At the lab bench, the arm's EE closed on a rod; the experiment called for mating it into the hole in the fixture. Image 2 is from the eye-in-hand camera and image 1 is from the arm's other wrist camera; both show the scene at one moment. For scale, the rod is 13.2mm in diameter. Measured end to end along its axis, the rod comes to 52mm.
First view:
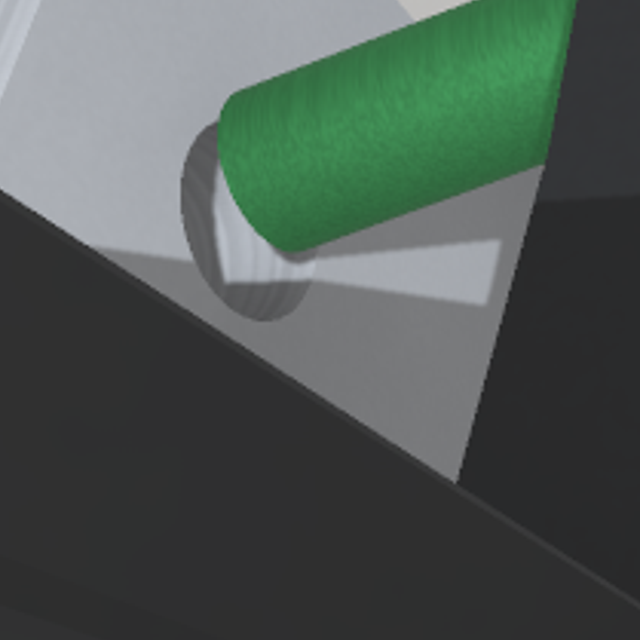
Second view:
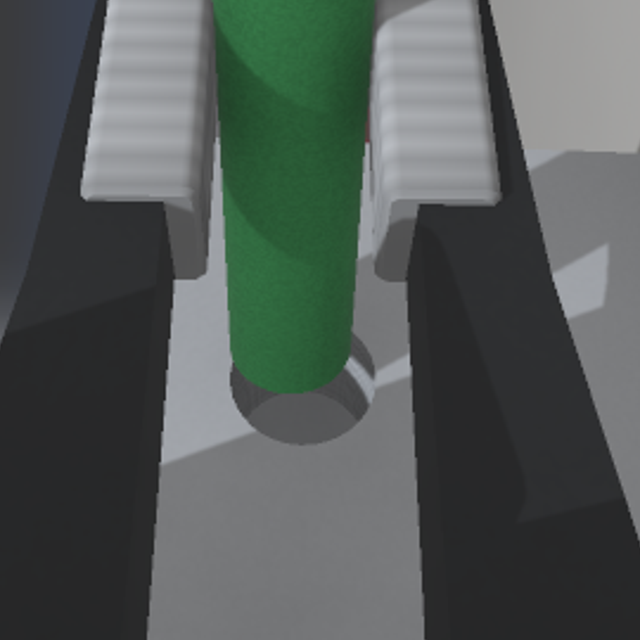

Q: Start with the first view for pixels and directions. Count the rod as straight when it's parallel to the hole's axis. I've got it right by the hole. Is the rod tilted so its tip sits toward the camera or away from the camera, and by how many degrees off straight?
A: Tip toward the camera, 4°

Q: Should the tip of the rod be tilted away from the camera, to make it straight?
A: Yes

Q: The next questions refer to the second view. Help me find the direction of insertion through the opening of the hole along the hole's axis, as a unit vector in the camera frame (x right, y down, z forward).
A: [-0.03, 0.66, 0.75]

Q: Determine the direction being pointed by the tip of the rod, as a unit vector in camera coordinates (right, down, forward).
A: [-0.02, 0.74, 0.68]

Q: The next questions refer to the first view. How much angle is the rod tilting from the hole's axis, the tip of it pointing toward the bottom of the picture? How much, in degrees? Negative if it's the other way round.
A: +5

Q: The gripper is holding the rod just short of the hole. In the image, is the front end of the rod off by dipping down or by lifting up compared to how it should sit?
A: down

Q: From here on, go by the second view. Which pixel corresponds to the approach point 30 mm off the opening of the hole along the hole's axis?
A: [307, 208]

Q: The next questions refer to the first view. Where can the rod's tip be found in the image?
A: [274, 170]

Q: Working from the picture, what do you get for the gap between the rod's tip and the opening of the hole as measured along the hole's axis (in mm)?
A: 2

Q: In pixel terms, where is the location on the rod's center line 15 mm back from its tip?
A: [449, 104]

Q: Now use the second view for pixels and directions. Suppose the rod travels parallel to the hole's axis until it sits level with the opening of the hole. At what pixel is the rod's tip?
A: [290, 352]

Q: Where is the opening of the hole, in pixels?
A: [303, 376]

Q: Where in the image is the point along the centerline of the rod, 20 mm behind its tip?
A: [291, 216]

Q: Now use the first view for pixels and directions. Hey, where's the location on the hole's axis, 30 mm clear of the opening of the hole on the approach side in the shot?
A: [614, 119]

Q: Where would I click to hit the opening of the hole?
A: [253, 218]

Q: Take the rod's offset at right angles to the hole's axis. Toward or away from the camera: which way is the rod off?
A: Away from the camera

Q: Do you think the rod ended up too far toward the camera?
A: No

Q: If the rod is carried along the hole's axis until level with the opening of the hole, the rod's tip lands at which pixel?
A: [248, 177]

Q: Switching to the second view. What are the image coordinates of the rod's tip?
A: [290, 342]
